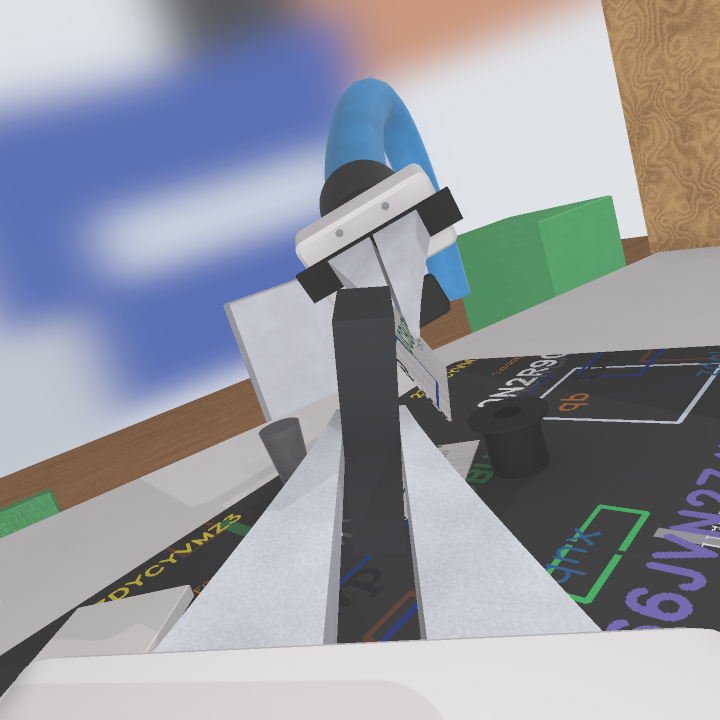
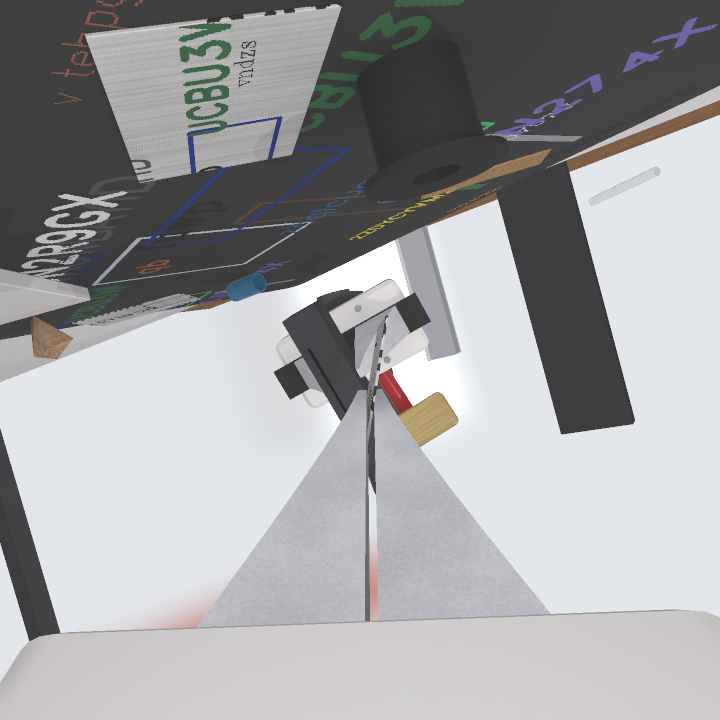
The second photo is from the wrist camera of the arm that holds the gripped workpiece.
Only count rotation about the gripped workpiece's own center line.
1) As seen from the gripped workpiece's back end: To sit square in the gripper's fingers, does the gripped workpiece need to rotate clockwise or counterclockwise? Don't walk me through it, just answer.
Counterclockwise
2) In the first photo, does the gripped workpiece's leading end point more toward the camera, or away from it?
Toward
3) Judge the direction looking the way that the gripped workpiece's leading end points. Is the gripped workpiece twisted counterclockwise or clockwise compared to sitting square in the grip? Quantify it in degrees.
Clockwise, 11.9°
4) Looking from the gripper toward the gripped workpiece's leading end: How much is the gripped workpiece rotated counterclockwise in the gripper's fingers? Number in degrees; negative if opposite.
-11.9
